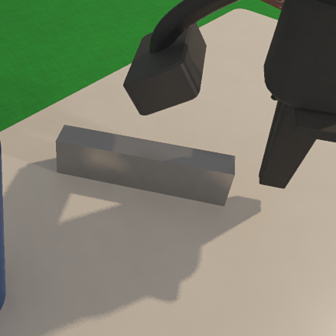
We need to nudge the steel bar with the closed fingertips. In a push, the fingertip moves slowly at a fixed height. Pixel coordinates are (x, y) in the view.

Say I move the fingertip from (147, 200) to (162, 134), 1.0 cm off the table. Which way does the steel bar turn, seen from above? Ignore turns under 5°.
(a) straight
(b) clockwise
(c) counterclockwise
c
